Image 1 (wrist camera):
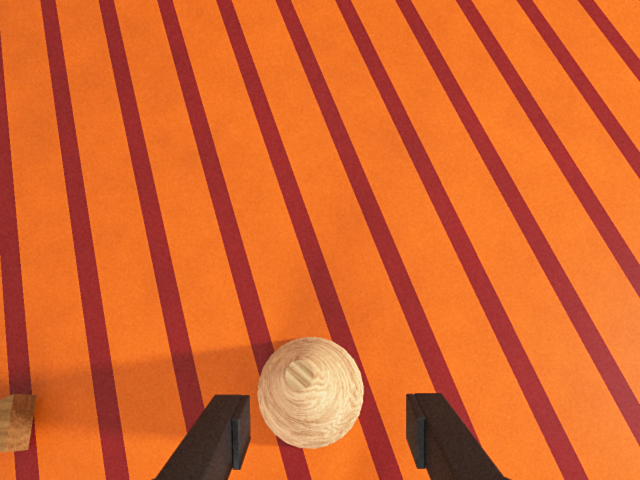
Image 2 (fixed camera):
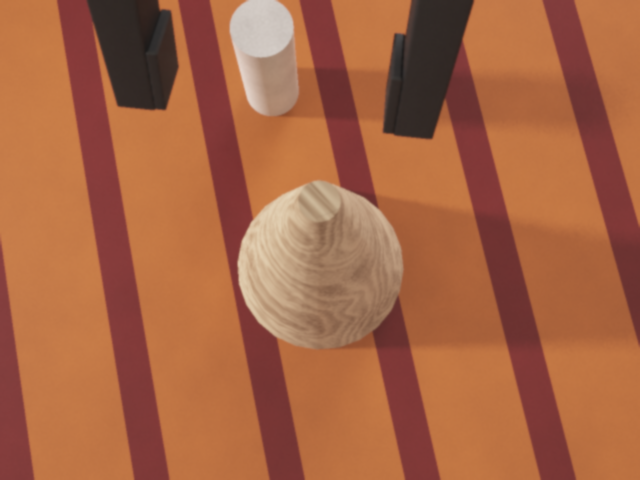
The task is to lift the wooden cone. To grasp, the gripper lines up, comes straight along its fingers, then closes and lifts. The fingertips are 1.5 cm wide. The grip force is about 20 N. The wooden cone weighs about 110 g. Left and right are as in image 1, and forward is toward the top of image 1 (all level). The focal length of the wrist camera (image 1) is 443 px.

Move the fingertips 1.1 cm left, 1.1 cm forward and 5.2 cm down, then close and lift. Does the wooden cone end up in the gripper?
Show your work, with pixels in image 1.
Open fingertips: (245, 389) and (358, 388)
Their height above the table: 10.2 cm
Way in: clear.
The fingers overlap it by 1.8 cm from their tips.
Width at the pads: 1.9 cm
Once gripped, the pads press on it about 15° from head-on.
Weight: about 110 g
Center of mass: (308, 387)
The pads can hold that.
Answer: Yes.

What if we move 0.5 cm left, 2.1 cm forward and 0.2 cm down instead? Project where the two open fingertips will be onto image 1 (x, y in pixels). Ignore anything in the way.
(241, 351) and (386, 350)

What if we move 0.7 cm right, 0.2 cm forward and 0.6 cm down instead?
(275, 409) and (424, 408)

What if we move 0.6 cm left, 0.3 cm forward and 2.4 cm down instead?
(246, 407) and (379, 406)

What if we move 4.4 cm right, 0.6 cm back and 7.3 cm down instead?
(367, 430) and (474, 429)

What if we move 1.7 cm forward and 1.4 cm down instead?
(259, 367) and (396, 366)

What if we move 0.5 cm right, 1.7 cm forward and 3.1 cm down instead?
(279, 370) and (403, 369)
